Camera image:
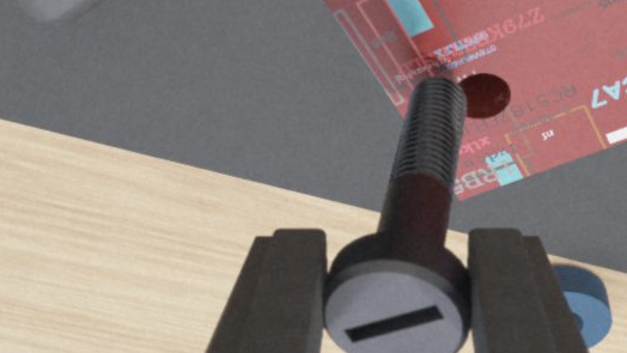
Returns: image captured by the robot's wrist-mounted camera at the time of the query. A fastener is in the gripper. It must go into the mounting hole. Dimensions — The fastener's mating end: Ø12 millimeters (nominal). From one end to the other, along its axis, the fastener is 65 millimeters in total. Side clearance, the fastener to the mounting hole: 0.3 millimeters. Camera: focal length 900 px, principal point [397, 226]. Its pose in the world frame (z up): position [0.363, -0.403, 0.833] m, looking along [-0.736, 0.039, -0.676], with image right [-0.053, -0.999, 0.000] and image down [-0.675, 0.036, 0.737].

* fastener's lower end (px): [438, 100]
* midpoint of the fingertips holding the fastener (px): [397, 264]
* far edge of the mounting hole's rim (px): [482, 119]
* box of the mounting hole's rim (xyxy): [451, 73, 511, 119]
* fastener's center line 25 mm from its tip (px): [424, 170]
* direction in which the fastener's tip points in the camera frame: [0.14, -0.62, 0.78]
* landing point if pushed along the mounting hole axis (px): [437, 83]
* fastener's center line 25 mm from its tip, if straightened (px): [442, 187]

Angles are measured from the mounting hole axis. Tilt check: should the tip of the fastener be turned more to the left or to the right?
left

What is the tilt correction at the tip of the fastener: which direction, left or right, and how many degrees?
Left, 7°

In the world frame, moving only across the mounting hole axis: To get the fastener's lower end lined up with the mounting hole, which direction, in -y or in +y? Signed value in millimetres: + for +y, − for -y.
-9

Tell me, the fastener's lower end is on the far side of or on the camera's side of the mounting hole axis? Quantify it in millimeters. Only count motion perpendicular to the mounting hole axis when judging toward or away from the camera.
5 mm to the camera's side

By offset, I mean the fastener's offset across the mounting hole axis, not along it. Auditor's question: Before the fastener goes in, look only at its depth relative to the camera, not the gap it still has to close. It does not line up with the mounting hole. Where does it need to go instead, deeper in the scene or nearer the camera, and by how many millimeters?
Deeper in the scene, 5 mm

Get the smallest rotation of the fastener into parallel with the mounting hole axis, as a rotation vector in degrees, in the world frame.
[8, -9, 0]

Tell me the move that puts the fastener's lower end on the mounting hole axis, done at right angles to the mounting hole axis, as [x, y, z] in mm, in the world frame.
[-4.1, -9.1, 0.0]

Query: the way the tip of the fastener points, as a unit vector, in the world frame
[-0.16, -0.13, -0.98]

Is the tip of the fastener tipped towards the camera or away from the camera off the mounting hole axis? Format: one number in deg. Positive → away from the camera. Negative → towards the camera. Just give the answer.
10

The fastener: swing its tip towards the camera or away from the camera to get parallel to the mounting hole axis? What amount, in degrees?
10 degrees towards
